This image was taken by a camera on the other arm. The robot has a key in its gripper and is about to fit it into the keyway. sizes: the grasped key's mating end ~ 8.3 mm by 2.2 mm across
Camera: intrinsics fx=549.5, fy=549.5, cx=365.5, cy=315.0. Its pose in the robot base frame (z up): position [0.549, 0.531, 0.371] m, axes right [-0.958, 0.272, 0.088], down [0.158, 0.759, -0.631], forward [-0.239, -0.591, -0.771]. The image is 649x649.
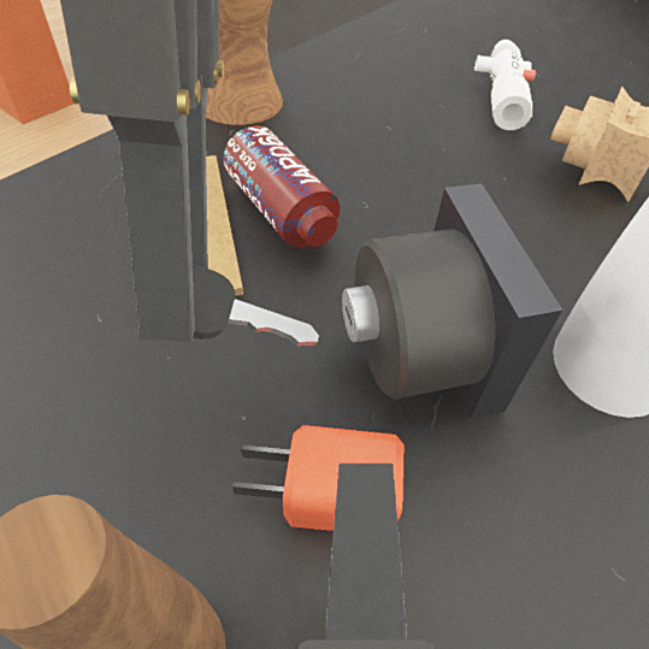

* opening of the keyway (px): (348, 315)
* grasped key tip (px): (316, 340)
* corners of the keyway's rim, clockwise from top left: (345, 304), (352, 322), (351, 327), (345, 309)
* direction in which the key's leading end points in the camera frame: [0.90, 0.32, 0.30]
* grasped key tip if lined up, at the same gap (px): (302, 323)
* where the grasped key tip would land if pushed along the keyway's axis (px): (370, 331)
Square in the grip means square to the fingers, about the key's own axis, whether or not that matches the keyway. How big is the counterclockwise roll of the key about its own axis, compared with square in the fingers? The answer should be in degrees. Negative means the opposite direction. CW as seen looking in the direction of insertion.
-22
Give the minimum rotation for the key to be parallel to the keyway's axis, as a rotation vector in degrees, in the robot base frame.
[0, 21, 18]
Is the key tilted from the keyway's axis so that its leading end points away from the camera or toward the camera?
away
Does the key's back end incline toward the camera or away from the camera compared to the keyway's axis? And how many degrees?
toward, 7°
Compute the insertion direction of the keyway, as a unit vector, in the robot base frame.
[-1.00, 0.00, 0.00]
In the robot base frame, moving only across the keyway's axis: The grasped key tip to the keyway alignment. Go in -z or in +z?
-z
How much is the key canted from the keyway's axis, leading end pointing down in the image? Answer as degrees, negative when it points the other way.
28
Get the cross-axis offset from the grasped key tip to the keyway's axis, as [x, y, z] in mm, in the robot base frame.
[0.0, -21.8, -18.6]
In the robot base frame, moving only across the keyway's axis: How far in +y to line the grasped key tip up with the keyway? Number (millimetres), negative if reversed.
-22
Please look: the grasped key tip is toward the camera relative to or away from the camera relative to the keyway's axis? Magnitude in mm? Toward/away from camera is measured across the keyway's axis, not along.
toward, 28 mm
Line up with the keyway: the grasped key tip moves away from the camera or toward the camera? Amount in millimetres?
away, 28 mm
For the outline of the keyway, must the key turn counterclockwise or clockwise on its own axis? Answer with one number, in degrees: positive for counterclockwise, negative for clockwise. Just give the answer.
2
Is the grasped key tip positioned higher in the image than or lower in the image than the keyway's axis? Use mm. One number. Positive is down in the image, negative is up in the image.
6
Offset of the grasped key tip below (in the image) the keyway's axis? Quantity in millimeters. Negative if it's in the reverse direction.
6
